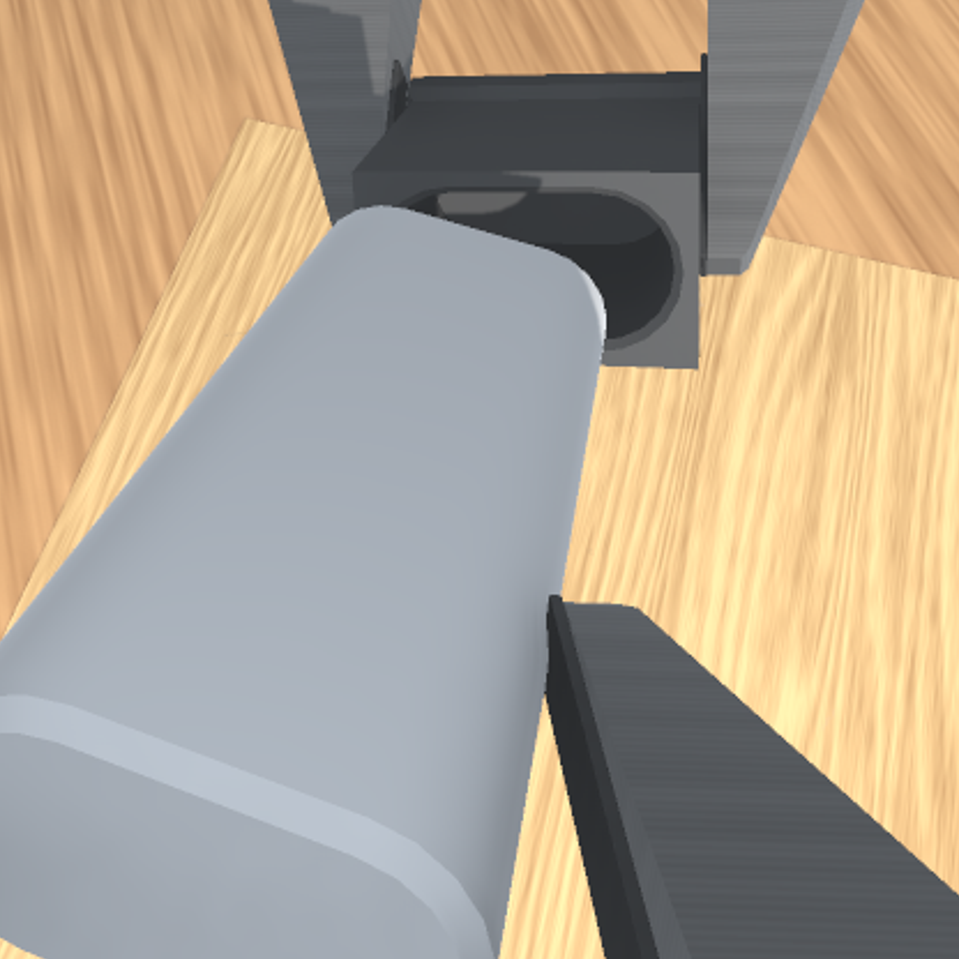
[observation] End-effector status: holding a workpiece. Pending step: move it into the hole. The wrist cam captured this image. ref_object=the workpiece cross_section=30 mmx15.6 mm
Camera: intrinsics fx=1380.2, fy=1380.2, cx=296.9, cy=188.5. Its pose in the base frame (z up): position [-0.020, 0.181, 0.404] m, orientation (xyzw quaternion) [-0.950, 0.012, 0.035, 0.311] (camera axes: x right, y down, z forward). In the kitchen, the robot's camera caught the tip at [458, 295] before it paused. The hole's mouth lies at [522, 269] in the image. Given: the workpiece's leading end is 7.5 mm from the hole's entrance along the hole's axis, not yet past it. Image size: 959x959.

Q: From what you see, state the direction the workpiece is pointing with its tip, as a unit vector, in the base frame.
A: [0.23, 0.77, -0.59]
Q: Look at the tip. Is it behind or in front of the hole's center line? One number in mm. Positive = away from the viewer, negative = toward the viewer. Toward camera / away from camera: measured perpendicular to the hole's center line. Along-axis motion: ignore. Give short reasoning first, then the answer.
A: Tip at [458, 295], hole at [522, 269]
Gap along the axis ≈ 7.5 mm
Pushed straight in, it lands at [470, 270]
Its miss has a component of 20.6 px away from the viewer
Scale that way ≈ 8.81 px/mm
Offset = 20.6 / 8.81 = 2.3 mm
Answer: +2.3
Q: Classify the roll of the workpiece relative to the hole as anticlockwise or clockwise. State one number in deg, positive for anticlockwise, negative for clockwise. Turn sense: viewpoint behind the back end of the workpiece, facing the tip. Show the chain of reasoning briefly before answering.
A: Across its tip, its midline runs from [331, 257] to [590, 334]
Matched to the hole, that would run from [329, 291] to [595, 298]
So it's rolled about 16° clockwise
Answer: -16
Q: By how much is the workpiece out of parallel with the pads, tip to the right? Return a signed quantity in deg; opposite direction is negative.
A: +16
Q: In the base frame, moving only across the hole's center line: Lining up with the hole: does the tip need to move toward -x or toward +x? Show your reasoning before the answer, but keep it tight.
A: Move to the right ≈ 5.1 mm, along [0.91, -0.39, -0.16]
Move away from the viewer ≈ -2.3 mm, along [-0.36, -0.50, -0.79]
x: 5.1 × 0.91 + -2.3 × -0.36 = 5.5 mm
Answer: +x
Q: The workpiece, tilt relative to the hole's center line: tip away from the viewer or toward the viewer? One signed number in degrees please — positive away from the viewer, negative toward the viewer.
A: 0
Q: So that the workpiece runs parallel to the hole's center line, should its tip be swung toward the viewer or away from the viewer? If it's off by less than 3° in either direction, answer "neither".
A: neither
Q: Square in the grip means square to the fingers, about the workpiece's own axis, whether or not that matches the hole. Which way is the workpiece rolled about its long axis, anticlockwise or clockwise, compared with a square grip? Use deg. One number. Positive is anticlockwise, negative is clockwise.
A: -10
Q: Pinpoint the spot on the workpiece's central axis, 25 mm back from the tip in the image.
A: [410, 400]
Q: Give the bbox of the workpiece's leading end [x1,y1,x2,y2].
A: [329, 216, 594, 374]
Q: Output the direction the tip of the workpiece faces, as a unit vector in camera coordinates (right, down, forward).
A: [0.27, -0.28, 0.92]
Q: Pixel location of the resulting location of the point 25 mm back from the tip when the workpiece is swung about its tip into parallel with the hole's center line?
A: [410, 400]
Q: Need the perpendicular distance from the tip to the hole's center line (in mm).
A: 5.6
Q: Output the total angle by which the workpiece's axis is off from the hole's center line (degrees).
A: 0
